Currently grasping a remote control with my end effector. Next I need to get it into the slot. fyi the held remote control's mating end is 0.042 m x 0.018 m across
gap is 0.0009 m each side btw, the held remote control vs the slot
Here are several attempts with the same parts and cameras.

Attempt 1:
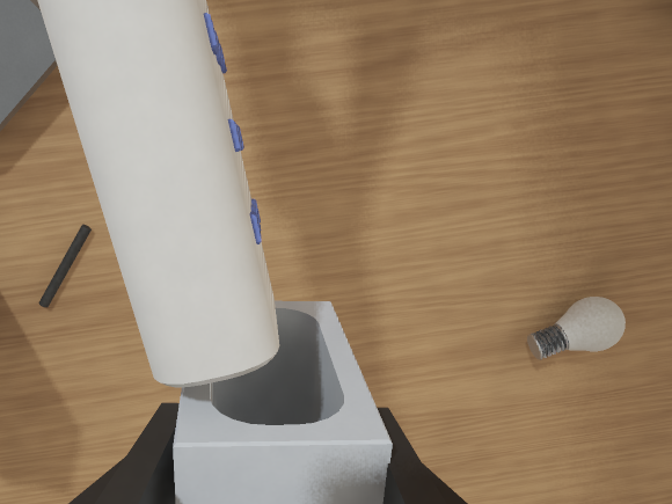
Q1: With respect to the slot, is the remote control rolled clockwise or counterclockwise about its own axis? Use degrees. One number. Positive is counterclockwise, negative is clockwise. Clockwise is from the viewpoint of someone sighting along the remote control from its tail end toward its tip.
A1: -1.7

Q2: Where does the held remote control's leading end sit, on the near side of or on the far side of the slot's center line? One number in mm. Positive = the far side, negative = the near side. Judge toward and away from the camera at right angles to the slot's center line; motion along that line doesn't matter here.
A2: -2.2
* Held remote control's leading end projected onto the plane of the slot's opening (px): (223, 360)
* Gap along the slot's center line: 4.4 mm

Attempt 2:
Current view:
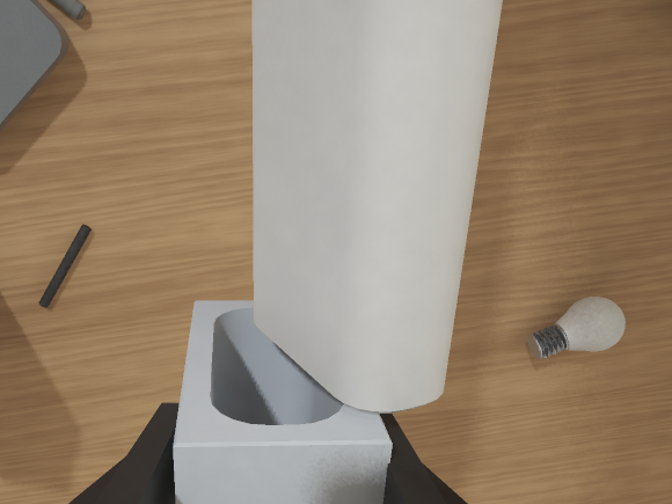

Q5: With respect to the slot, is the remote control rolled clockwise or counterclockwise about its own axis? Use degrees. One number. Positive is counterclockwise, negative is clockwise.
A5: 21.5

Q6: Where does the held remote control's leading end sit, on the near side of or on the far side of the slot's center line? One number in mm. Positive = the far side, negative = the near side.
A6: 1.6
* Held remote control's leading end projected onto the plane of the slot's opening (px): (337, 354)
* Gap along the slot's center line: 0.4 mm

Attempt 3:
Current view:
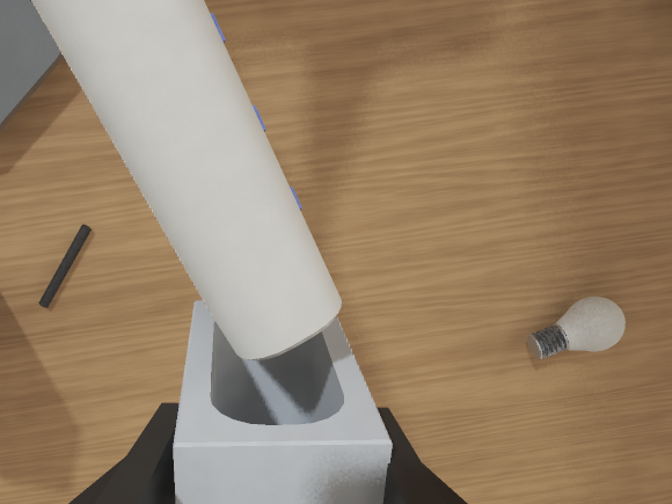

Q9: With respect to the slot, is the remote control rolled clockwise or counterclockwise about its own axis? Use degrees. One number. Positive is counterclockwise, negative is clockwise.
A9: 12.8

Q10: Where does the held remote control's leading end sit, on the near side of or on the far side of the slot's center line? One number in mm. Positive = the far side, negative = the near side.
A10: 6.3
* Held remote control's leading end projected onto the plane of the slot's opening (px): (266, 339)
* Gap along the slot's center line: 6.2 mm

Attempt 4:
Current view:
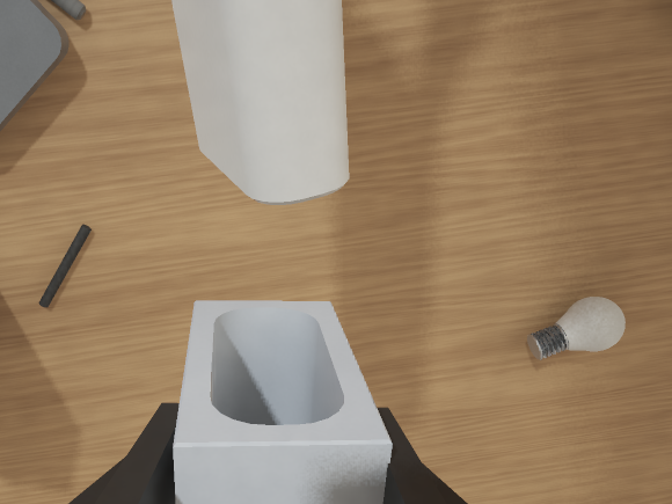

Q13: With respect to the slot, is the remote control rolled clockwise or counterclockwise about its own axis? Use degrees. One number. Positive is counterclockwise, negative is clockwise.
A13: 17.4

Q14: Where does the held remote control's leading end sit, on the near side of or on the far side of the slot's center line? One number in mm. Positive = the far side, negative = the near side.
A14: 24.3
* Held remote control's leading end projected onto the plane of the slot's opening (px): (264, 303)
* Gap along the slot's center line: 27.6 mm

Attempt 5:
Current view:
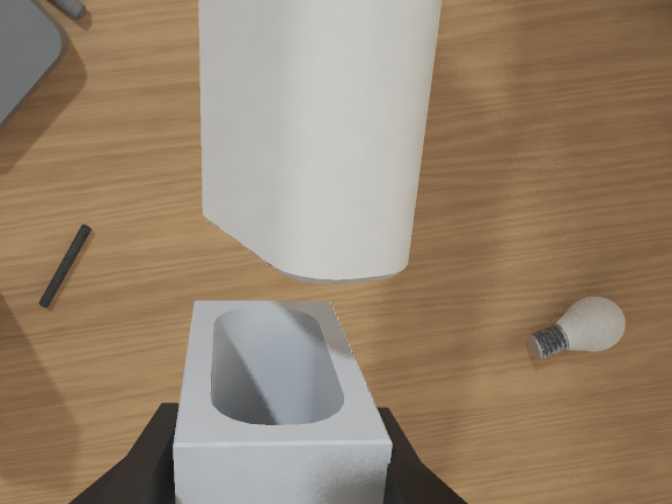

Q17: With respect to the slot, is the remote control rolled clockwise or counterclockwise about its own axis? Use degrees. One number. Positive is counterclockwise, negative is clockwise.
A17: 19.7

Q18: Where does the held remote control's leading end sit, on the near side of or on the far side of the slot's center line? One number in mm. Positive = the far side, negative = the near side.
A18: -4.6
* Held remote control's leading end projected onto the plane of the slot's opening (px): (286, 367)
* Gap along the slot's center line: 21.0 mm

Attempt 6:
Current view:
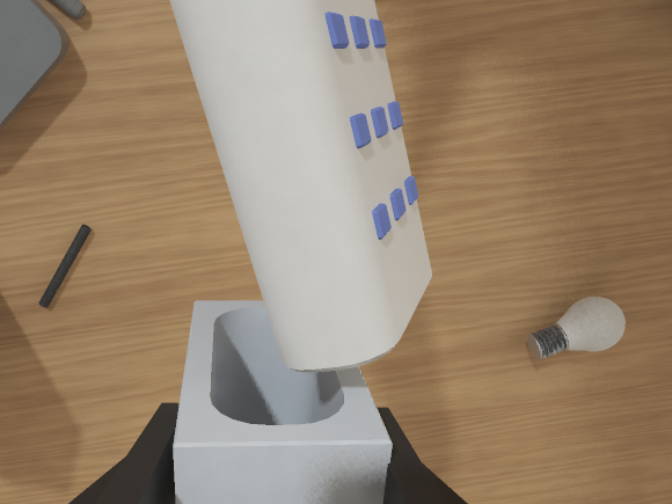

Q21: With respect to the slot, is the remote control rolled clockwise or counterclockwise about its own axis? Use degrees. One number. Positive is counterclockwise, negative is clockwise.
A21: -26.5

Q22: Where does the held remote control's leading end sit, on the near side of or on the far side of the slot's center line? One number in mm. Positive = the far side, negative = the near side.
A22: 2.7
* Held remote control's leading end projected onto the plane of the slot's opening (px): (361, 354)
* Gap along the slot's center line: 6.8 mm

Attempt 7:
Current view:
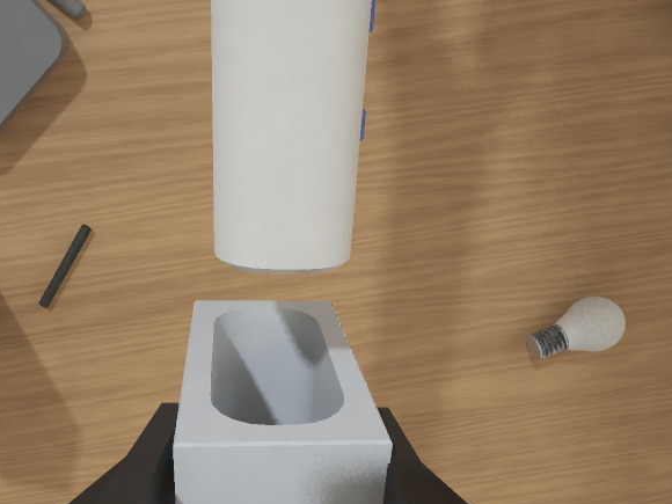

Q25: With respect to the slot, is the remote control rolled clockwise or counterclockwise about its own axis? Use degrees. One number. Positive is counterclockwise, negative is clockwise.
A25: 0.0

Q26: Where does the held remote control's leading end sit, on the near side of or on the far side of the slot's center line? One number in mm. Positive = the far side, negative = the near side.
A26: 0.0
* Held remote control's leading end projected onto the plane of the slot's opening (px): (271, 354)
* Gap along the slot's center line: 20.7 mm

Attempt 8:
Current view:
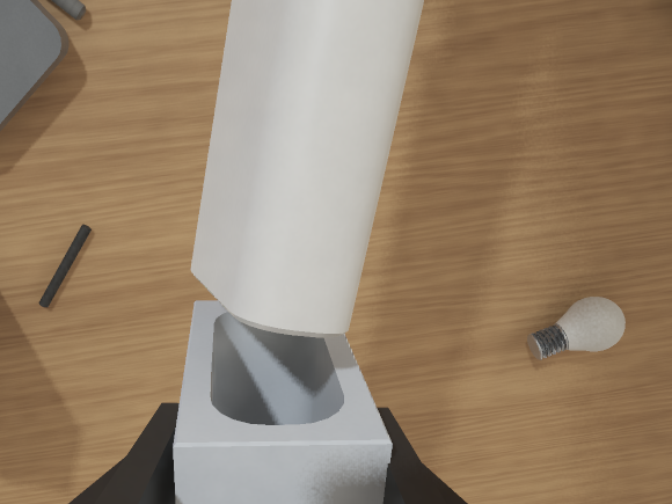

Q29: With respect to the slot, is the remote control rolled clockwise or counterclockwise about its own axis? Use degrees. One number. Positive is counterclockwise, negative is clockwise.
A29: 13.9

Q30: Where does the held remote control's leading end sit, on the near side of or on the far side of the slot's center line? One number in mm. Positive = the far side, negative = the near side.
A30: 1.9
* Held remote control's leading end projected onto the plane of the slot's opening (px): (258, 349)
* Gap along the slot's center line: 9.0 mm
